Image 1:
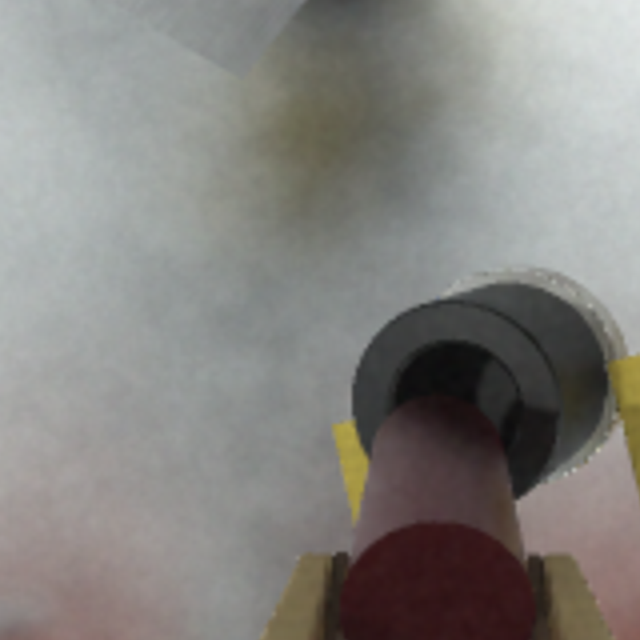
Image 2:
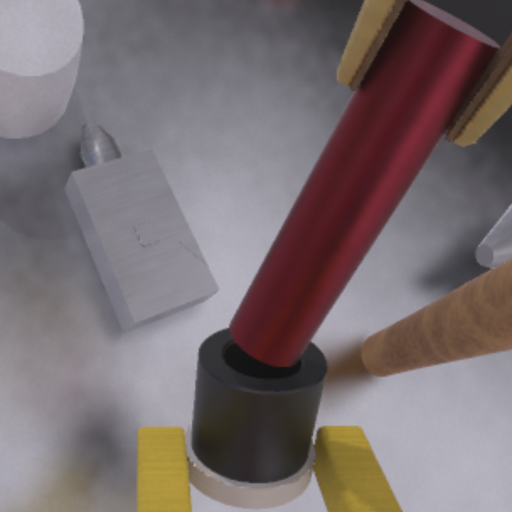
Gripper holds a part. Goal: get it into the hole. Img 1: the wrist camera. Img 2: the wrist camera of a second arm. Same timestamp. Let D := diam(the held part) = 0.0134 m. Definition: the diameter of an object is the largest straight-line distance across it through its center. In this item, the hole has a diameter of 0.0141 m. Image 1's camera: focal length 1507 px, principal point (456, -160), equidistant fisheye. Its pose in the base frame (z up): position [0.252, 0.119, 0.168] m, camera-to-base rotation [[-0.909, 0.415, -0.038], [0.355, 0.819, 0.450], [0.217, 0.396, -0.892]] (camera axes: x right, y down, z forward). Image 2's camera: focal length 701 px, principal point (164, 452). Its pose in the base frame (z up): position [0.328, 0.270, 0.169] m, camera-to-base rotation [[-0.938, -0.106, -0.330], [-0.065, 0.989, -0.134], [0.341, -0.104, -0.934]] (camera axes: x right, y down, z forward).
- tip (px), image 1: (437, 458)
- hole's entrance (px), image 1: (454, 409)
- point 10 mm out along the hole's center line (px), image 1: (421, 426)
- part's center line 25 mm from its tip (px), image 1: (437, 518)
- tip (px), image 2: (264, 340)
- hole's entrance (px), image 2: (262, 355)
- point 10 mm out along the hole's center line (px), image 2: (270, 305)
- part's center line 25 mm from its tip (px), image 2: (341, 210)
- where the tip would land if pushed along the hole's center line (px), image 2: (260, 367)
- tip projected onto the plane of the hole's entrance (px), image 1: (455, 447)
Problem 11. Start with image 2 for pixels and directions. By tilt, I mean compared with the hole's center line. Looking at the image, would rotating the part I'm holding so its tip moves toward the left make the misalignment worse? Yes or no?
Yes
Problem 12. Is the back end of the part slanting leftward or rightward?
It slants rightward.
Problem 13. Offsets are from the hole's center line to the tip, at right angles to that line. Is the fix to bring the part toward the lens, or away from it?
Away from the lens, 4 mm.
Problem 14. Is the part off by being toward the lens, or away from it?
Toward the lens, 4 mm.
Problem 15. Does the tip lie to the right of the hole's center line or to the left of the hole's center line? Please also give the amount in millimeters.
0 mm
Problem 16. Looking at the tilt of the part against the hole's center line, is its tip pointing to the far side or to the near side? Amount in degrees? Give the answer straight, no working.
1° to the far side
